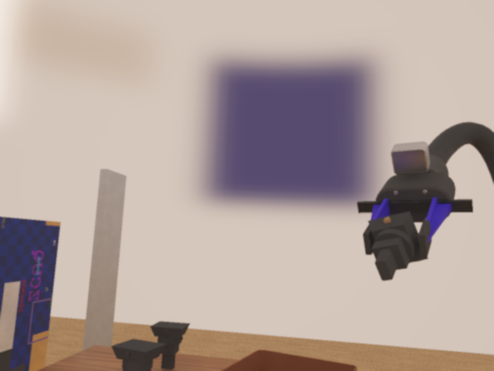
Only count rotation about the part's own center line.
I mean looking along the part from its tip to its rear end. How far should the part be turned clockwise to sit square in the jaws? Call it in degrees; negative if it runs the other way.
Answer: 14
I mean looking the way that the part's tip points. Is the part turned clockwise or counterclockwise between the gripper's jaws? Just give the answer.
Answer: Clockwise
